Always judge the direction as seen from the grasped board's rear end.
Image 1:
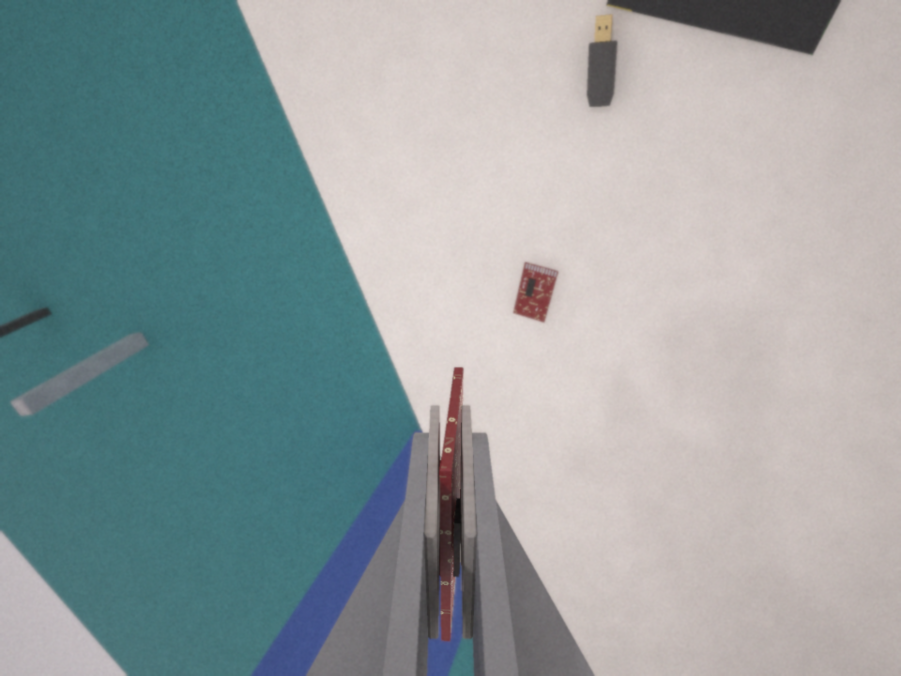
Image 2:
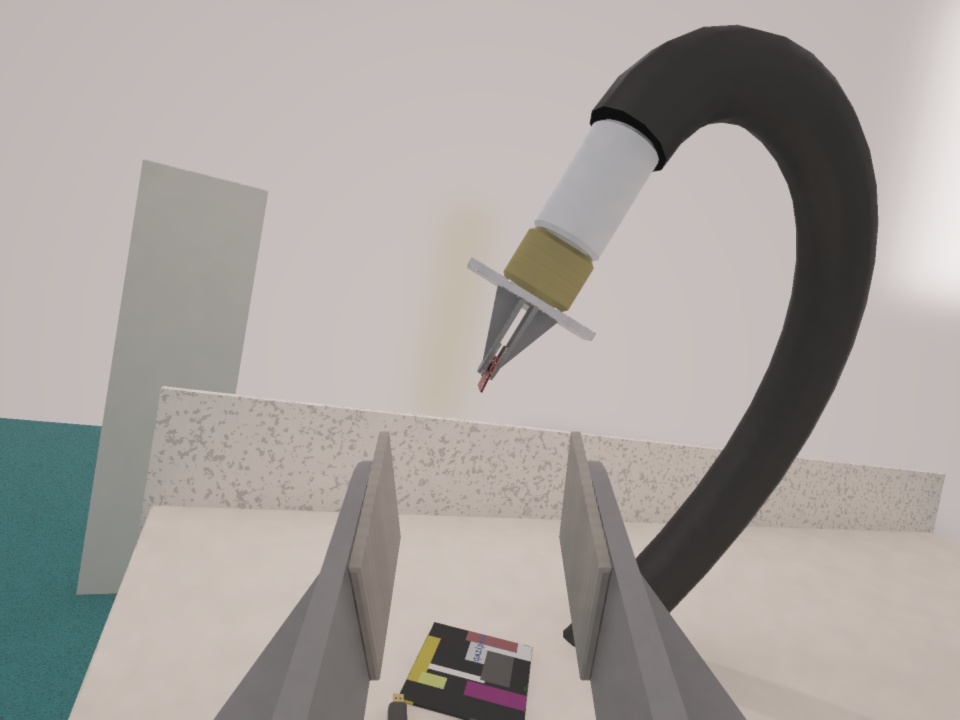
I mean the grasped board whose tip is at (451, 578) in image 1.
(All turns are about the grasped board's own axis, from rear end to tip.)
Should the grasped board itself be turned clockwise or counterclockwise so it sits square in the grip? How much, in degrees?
counterclockwise, 5 degrees

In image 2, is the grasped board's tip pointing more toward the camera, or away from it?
toward
